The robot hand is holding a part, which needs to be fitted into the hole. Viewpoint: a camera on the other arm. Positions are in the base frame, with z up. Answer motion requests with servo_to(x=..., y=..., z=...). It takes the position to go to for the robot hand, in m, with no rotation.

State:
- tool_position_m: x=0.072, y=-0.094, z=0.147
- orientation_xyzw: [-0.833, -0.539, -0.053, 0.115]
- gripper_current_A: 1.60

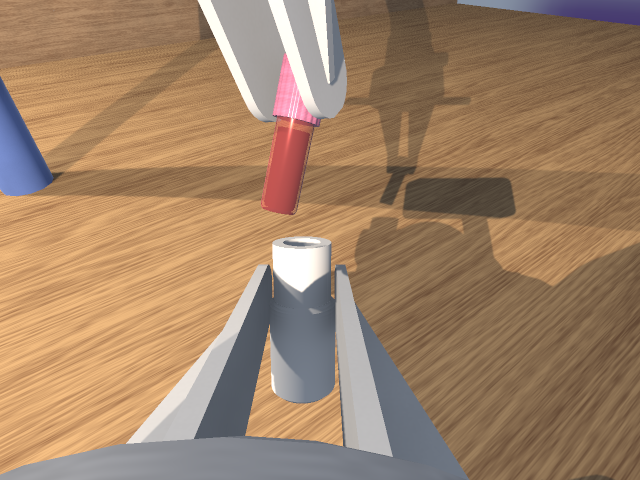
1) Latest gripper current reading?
1.60 A
